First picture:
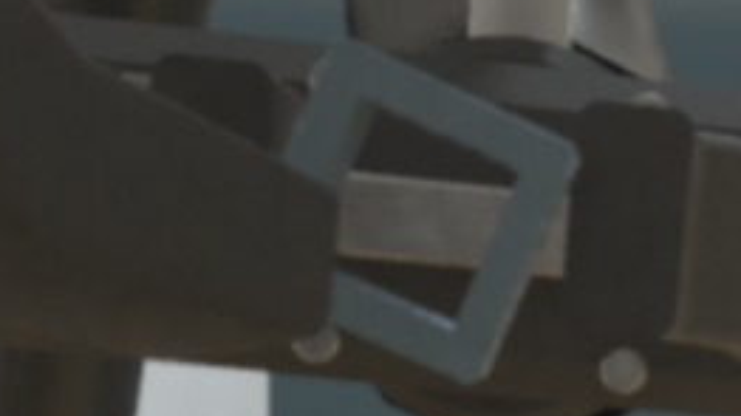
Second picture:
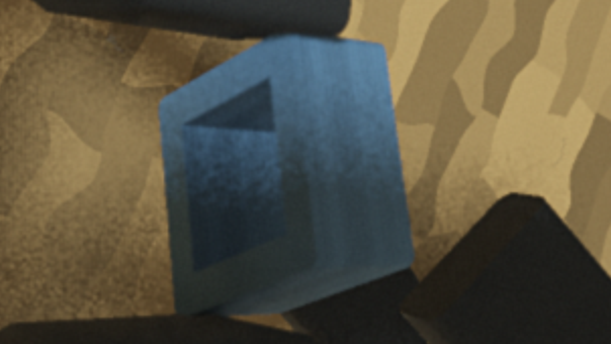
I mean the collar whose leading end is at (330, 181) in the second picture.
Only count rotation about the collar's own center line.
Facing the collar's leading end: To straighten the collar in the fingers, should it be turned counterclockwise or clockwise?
Counterclockwise
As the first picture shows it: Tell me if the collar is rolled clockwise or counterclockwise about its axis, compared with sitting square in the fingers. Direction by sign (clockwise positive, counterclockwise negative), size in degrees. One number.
19
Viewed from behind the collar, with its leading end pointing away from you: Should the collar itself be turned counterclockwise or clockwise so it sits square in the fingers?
Clockwise
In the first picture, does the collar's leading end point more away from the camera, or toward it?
Toward
